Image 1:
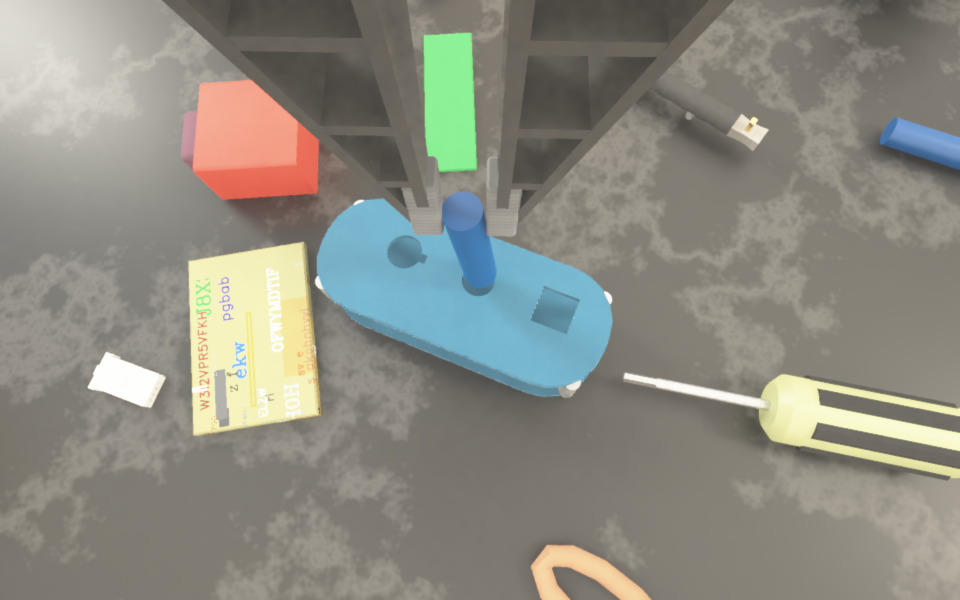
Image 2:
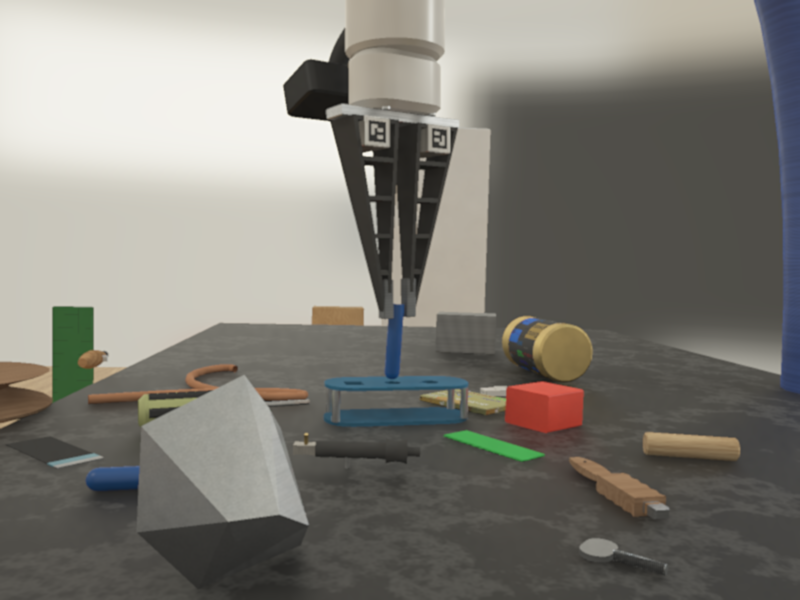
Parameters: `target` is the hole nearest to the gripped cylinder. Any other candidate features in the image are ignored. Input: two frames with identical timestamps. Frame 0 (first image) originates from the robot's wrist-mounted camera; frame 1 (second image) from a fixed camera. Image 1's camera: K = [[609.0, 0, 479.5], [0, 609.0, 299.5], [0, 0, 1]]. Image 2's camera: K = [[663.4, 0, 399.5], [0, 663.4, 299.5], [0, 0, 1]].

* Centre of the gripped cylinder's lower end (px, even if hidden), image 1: (481, 276)
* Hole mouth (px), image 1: (478, 280)
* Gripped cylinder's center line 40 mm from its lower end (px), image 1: (466, 224)
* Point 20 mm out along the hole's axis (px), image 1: (475, 257)
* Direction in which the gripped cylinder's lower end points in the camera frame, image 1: [0.10, 0.27, 0.96]
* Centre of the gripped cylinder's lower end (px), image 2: (391, 379)
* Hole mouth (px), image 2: (392, 382)
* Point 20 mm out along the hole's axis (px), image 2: (393, 351)
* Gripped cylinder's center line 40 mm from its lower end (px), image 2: (395, 316)
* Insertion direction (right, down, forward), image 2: [-0.03, 1.00, 0.05]
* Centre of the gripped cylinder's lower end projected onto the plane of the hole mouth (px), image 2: (391, 382)
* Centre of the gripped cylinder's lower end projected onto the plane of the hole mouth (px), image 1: (482, 278)

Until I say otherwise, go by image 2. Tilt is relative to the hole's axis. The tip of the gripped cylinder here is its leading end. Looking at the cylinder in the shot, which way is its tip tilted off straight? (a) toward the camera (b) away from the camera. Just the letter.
a

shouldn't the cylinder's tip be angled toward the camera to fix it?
no

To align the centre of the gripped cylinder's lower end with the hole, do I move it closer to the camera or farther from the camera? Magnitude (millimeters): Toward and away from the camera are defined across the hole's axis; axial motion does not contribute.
Farther, 1.0 mm

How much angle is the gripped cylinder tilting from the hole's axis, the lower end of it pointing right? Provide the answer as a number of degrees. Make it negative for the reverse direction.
-2

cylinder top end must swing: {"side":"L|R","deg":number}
{"side":"L","deg":2}
